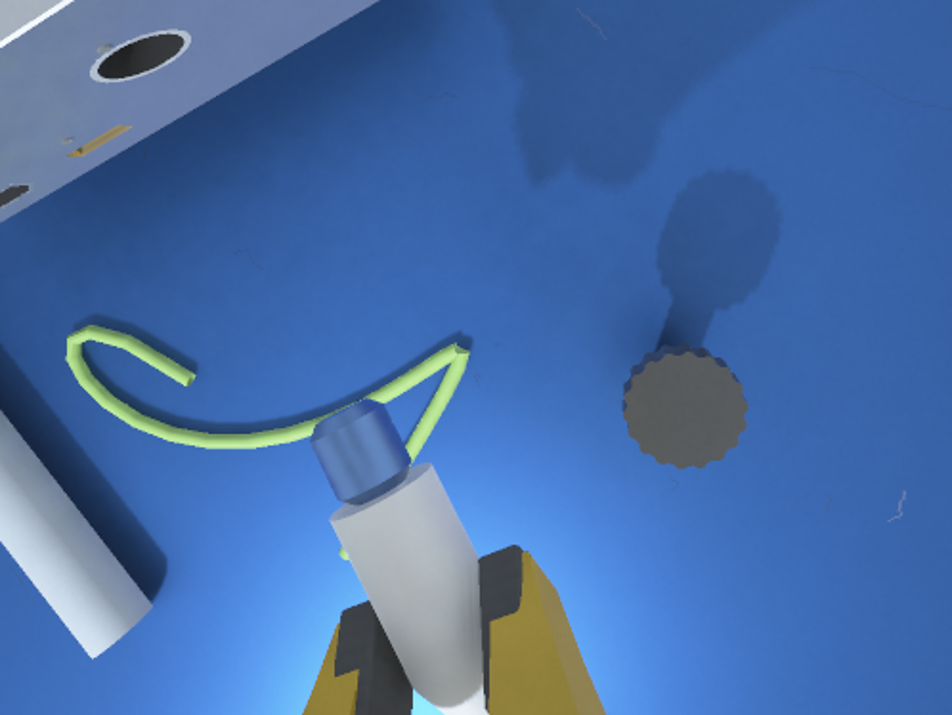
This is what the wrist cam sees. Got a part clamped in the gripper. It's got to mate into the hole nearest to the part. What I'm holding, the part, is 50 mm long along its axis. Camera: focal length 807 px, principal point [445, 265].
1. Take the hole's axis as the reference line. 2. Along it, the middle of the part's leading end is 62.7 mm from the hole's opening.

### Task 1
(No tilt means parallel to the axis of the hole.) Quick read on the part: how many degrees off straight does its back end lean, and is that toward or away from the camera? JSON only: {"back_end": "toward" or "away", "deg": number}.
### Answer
{"back_end": "toward", "deg": 5}

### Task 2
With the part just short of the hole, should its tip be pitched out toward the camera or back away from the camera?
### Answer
Out toward the camera

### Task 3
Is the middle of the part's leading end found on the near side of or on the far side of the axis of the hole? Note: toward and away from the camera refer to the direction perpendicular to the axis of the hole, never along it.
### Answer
far side
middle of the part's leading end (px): [340, 411]
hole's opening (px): [141, 56]
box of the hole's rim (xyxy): [97, 33, 184, 78]
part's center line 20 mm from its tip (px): [398, 525]
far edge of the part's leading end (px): [340, 410]
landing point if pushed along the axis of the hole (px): [160, 56]
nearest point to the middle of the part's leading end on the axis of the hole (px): [327, 421]
